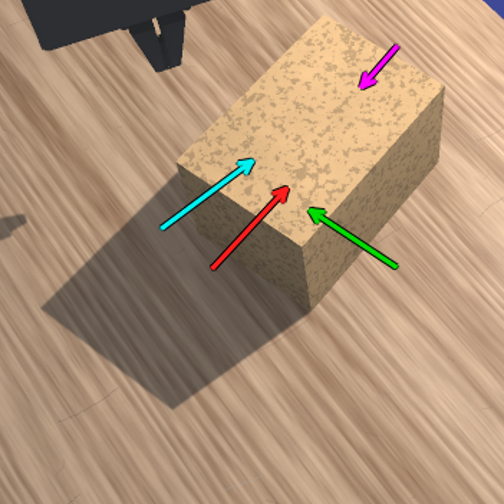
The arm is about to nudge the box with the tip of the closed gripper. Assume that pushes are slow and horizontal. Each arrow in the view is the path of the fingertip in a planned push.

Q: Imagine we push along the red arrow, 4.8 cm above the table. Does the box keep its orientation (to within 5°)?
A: Yes
